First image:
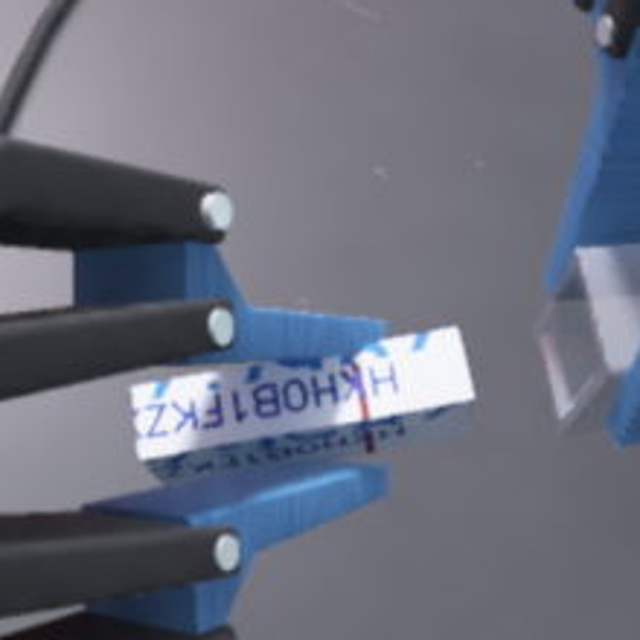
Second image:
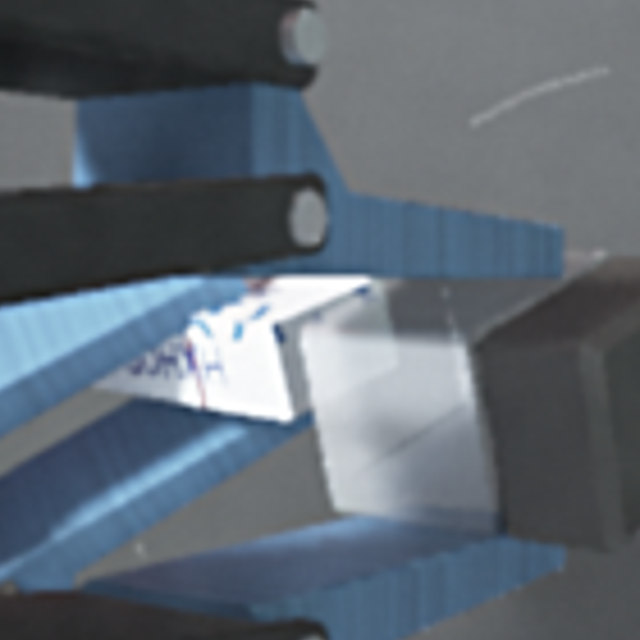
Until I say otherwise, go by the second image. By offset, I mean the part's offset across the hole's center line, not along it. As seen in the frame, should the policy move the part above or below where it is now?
Below

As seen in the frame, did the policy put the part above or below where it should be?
Above

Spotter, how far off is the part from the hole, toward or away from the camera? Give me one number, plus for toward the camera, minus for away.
-9.1 mm

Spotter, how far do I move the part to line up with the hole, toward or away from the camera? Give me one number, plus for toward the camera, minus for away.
+9.1 mm

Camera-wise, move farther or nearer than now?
Nearer

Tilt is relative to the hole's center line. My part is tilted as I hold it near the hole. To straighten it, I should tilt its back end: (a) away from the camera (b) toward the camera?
b

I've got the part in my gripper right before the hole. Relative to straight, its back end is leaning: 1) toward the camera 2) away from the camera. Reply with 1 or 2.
2

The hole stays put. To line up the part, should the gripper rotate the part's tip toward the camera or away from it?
Rotate the tip 8° away from the camera.
